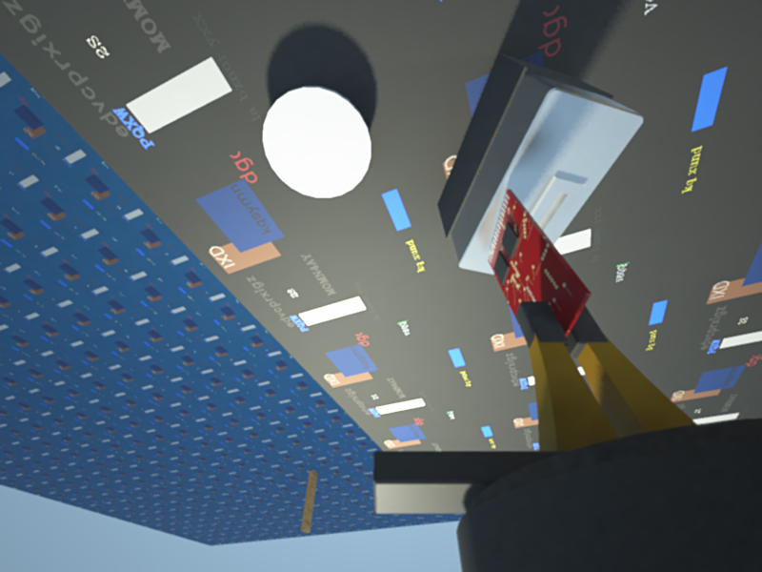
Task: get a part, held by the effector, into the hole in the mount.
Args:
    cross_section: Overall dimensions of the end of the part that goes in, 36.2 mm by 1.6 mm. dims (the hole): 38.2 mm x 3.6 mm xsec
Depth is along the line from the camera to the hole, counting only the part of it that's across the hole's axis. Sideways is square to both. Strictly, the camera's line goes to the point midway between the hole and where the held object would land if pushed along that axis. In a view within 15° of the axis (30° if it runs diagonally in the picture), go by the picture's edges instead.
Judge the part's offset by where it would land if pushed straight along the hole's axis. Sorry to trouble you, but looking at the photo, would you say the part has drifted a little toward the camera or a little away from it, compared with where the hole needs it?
toward
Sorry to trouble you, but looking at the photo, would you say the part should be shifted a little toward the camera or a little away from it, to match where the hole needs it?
away
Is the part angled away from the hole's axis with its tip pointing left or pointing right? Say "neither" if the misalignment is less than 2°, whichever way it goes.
left
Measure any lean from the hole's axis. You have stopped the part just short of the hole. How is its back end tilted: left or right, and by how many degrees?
Right, 3°
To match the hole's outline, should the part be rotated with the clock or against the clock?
with
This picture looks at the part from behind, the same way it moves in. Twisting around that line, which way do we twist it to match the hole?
Clockwise.
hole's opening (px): (538, 231)
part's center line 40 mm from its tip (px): (534, 288)
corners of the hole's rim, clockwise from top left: (560, 192), (567, 194), (520, 264), (513, 263)
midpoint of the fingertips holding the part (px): (548, 308)
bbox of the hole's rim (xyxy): [513, 192, 567, 264]
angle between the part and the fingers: 3°
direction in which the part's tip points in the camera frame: [-0.05, -0.67, 0.74]
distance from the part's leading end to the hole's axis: 1.96 cm
